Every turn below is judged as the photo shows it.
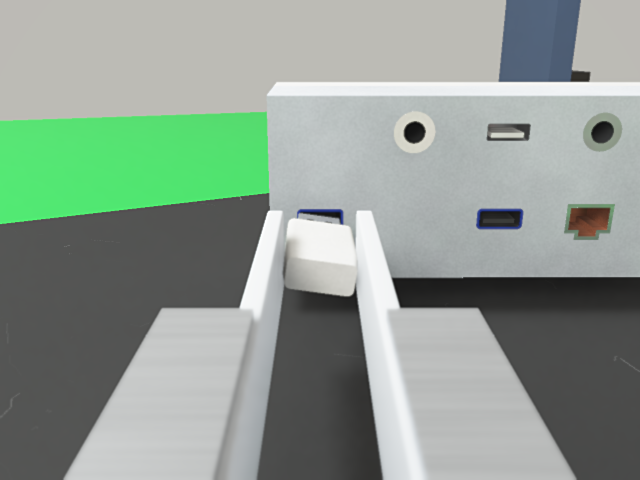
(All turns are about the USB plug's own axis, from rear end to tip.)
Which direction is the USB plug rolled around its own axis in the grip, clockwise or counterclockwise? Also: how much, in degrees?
9° clockwise

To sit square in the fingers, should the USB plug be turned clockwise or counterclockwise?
counterclockwise
